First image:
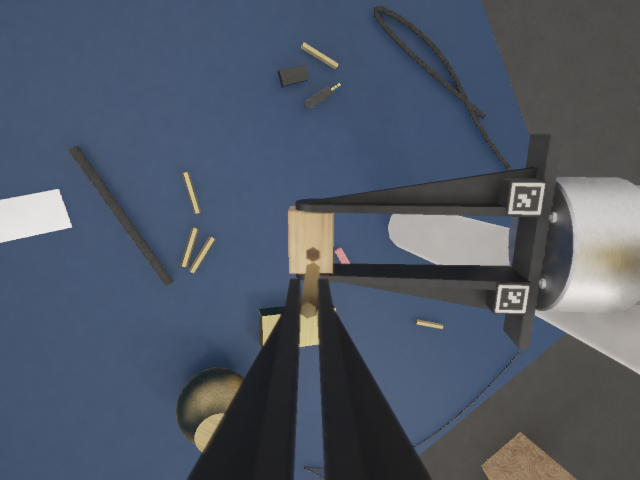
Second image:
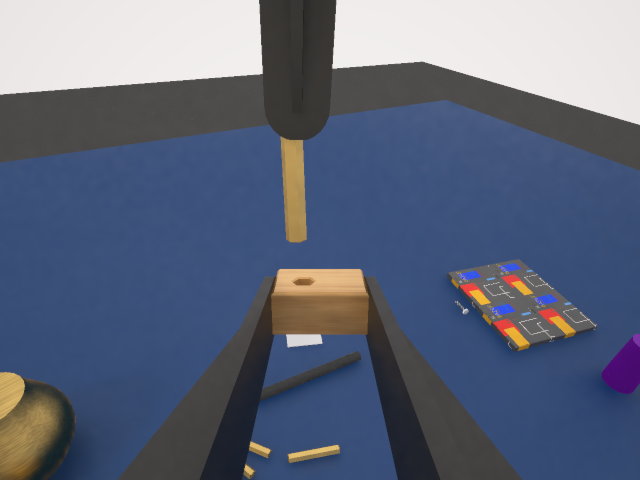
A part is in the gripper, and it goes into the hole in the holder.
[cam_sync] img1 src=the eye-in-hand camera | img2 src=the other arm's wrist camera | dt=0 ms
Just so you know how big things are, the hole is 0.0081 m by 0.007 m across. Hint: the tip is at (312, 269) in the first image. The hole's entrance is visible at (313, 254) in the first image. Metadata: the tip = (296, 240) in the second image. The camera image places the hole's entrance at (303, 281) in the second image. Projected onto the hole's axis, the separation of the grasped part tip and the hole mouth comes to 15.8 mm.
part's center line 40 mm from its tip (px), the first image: (308, 305)
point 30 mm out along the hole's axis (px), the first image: (312, 274)
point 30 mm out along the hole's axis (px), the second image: (302, 201)
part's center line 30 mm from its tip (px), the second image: (292, 155)
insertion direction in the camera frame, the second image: [0.00, 0.95, 0.30]
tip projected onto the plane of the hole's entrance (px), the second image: (297, 281)
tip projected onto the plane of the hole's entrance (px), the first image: (313, 259)
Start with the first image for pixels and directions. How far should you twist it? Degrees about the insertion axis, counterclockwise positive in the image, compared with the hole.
+7
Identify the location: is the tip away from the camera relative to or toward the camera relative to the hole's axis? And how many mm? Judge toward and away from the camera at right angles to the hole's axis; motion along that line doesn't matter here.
away, 2.4 mm
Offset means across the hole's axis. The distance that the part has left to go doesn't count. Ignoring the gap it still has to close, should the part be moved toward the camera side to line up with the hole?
Yes
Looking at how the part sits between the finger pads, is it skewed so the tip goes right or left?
right
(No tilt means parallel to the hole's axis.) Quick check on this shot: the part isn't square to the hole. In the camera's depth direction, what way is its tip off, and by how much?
Toward the camera, 2°
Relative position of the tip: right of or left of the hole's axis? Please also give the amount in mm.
right, 0.1 mm
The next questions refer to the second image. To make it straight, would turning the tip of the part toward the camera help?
No
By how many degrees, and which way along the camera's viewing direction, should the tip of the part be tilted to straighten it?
2° away from the camera
